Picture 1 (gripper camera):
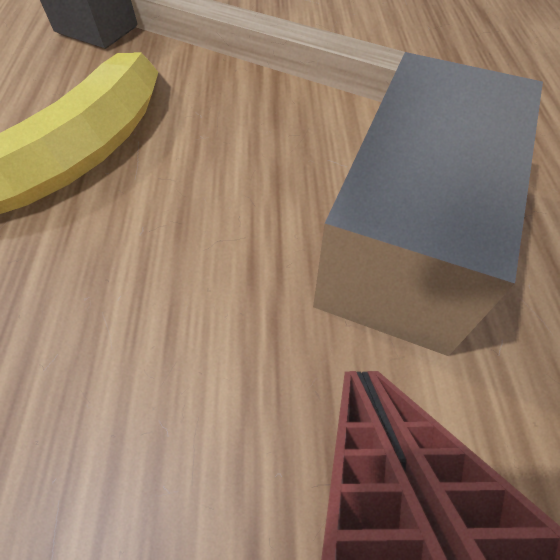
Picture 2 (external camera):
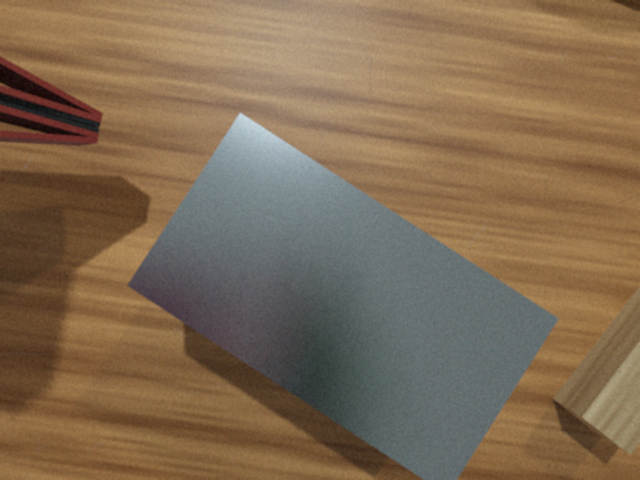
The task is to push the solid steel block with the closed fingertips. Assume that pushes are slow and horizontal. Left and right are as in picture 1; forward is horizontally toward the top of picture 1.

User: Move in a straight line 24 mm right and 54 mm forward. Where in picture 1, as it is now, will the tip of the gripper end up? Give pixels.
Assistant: [408, 252]

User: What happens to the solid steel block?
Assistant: It slides along with almost no turn.

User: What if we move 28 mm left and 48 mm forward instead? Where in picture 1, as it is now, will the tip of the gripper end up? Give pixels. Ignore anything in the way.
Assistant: [269, 265]
